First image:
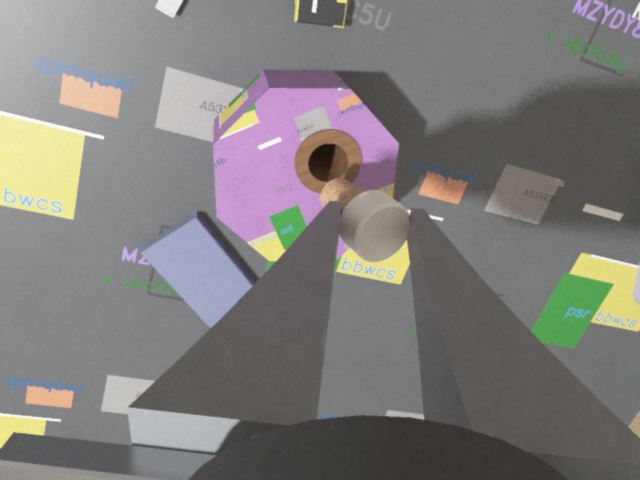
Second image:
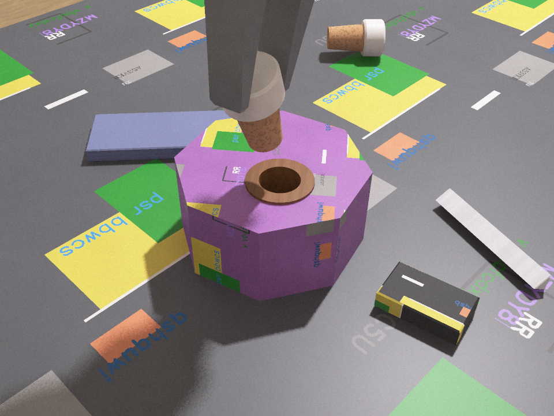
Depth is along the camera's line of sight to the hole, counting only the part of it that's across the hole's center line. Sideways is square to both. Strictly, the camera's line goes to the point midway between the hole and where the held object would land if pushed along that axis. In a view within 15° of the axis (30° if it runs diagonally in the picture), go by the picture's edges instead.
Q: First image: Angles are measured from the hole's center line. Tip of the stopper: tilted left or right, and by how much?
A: Left by 15.0°

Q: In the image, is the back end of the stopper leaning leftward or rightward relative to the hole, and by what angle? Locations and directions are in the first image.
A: Rightward, 15.0°

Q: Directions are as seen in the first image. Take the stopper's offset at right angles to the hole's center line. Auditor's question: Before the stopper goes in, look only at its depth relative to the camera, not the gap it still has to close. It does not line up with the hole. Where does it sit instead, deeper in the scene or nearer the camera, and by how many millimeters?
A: Deeper in the scene, 5.6 mm

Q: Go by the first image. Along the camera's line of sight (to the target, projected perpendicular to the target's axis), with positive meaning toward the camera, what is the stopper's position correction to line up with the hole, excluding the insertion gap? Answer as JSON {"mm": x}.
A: {"mm": 5.6}

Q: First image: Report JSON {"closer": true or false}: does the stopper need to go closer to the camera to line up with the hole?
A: {"closer": true}

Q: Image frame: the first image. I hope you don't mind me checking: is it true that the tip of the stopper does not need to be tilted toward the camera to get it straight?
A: Yes

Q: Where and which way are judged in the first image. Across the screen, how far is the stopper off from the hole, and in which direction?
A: 2.8 mm to the left

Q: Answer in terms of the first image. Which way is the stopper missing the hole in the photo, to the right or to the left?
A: It's missing it to the left.
